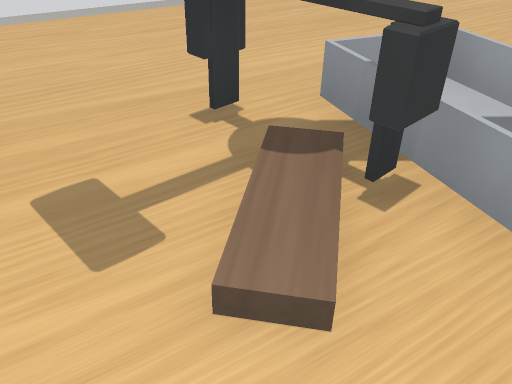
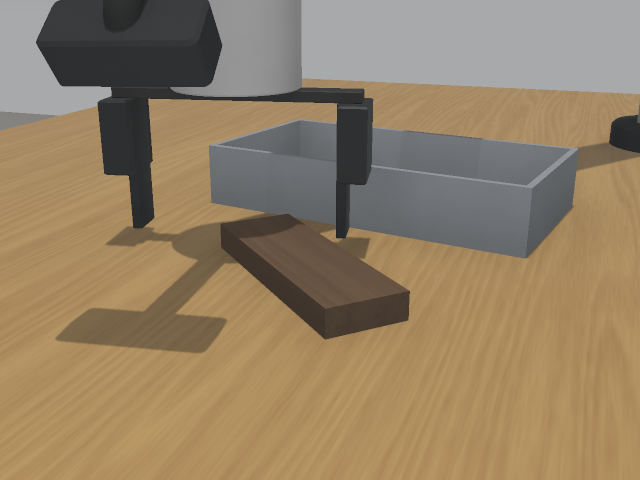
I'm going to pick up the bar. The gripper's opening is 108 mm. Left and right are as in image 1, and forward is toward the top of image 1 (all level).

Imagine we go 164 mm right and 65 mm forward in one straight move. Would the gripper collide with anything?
Yes
